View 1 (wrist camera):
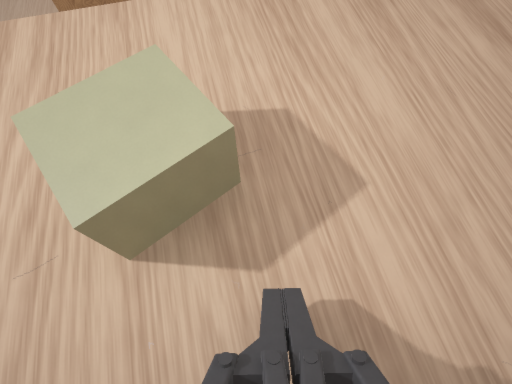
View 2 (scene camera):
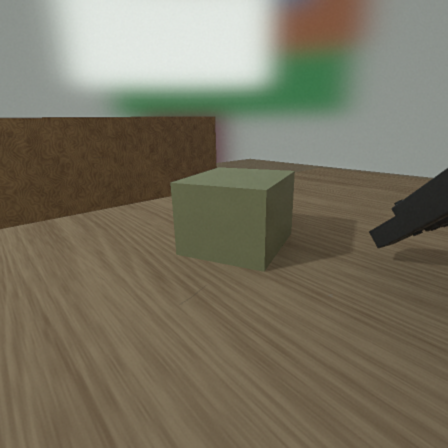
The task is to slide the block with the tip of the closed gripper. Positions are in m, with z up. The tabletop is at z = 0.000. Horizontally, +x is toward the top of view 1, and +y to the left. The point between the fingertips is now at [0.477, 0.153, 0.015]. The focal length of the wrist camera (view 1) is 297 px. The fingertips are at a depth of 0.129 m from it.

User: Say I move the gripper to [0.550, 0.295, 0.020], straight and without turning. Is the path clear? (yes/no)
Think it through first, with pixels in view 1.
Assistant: Path of the gripper's tip: [281, 299] to [8, 151]
Height above the table: 0.015 m to 0.020 m
After 0.061 m, a finger hits the block at [145, 225].
Answer: no

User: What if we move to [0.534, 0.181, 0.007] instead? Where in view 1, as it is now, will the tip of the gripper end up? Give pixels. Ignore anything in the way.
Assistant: [224, 189]
